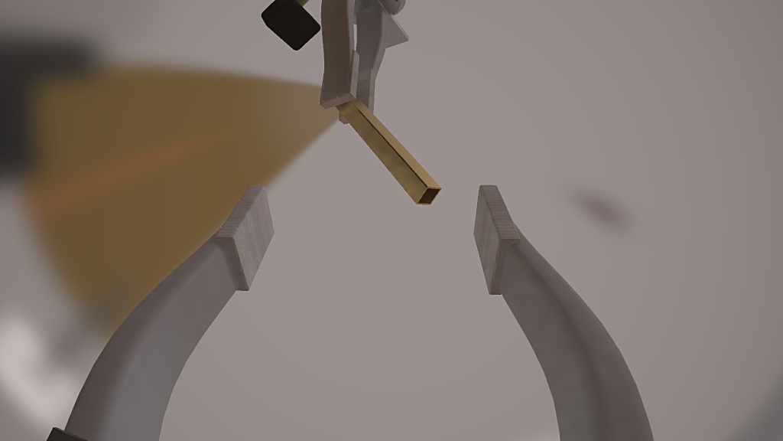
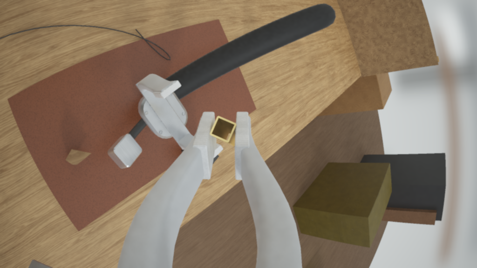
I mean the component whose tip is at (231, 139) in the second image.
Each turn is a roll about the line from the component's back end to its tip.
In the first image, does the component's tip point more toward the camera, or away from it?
Toward

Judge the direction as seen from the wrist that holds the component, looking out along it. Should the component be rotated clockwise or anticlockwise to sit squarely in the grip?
Anticlockwise

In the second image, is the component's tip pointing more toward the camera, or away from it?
Away
